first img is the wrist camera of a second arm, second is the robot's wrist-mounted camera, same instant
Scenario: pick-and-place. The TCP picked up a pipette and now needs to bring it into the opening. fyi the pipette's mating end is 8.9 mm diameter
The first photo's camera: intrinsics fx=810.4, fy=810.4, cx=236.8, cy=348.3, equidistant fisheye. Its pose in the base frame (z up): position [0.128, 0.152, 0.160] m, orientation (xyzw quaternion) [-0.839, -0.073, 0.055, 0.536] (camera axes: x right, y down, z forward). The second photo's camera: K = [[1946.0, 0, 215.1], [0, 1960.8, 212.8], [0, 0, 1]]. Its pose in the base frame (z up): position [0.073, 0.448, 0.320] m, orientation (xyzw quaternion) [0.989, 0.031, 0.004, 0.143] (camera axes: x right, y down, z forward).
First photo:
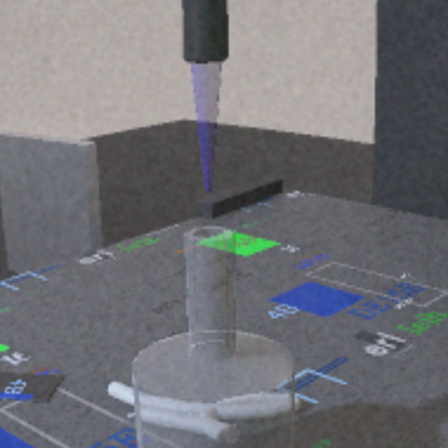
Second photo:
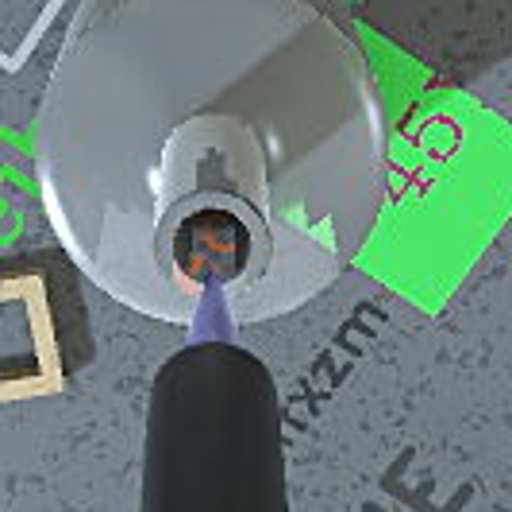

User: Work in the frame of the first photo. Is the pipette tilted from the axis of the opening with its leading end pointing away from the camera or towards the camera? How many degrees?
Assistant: 0.0°
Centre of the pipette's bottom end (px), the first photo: (208, 190)
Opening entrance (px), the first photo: (209, 232)
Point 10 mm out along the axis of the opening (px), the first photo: (208, 200)
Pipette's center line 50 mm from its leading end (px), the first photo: (205, 18)
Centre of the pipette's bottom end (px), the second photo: (212, 277)
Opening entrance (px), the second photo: (212, 246)
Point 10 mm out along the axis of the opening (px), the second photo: (212, 272)
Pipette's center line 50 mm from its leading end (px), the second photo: (213, 449)
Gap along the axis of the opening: 12.8 mm
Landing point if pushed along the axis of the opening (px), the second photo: (212, 244)
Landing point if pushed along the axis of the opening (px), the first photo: (209, 232)
